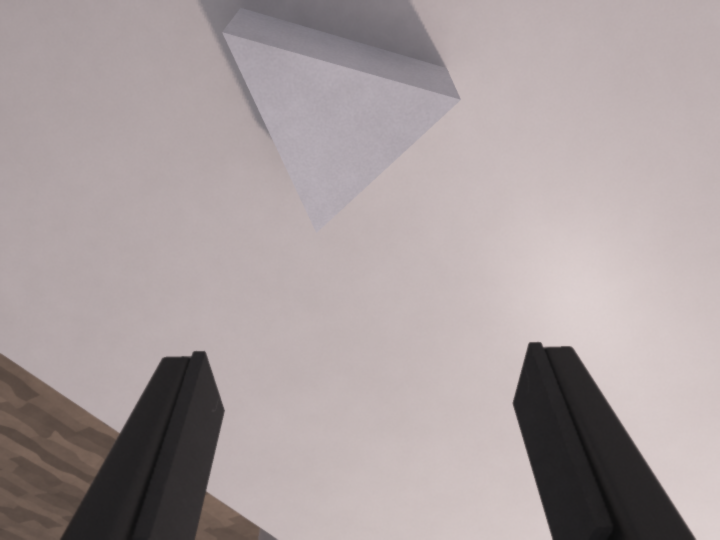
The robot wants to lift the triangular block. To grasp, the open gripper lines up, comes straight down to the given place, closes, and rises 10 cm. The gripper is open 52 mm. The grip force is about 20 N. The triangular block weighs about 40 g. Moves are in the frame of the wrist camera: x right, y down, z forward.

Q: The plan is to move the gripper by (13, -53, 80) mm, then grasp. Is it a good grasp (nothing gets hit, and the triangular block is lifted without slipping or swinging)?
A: No.

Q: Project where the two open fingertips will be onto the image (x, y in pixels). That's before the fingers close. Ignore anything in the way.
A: (325, 167) and (483, 163)
